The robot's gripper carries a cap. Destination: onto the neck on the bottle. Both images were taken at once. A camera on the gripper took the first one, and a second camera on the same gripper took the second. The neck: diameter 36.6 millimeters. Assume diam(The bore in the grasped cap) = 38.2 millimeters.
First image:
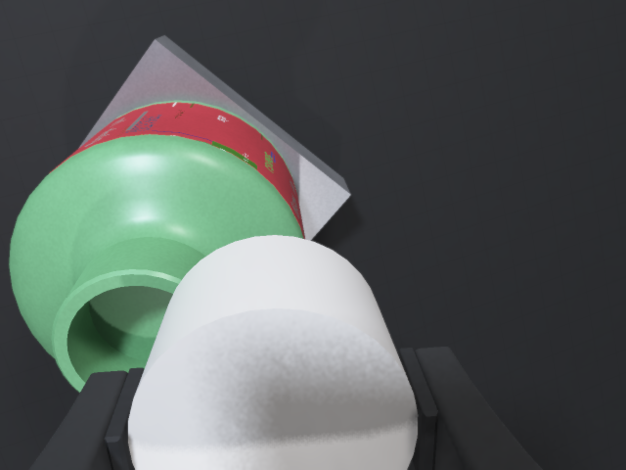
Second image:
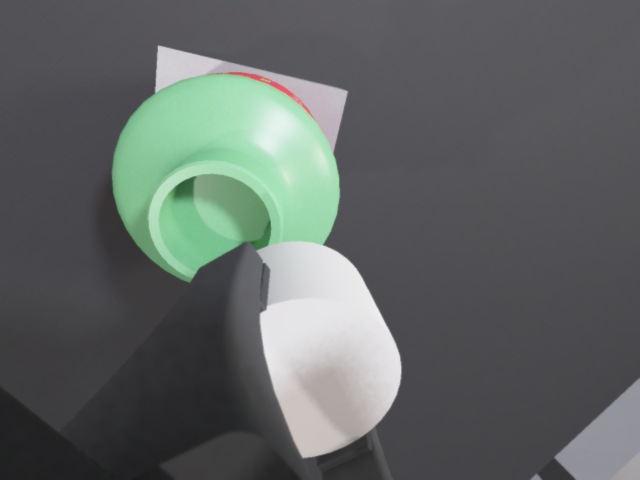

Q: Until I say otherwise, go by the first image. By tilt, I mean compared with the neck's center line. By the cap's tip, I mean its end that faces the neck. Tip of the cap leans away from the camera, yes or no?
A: Yes
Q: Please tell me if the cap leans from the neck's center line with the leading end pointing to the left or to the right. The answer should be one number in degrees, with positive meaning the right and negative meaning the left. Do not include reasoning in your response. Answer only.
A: 1
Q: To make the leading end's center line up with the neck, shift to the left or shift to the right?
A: left
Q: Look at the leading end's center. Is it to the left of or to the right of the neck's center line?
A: right
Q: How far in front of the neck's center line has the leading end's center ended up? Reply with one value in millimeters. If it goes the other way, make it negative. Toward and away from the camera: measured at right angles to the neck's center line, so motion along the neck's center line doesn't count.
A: 14
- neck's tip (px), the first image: [141, 348]
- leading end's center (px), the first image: [274, 336]
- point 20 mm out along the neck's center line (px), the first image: [119, 413]
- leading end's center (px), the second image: [293, 310]
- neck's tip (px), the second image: [215, 227]
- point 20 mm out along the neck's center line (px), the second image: [202, 261]
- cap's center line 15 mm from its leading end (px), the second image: [298, 344]
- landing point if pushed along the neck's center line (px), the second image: [292, 290]
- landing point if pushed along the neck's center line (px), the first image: [273, 308]
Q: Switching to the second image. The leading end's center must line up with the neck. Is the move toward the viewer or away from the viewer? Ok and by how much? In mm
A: 17 mm toward
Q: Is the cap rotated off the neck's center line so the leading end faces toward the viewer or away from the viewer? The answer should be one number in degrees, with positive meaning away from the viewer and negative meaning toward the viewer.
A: 3
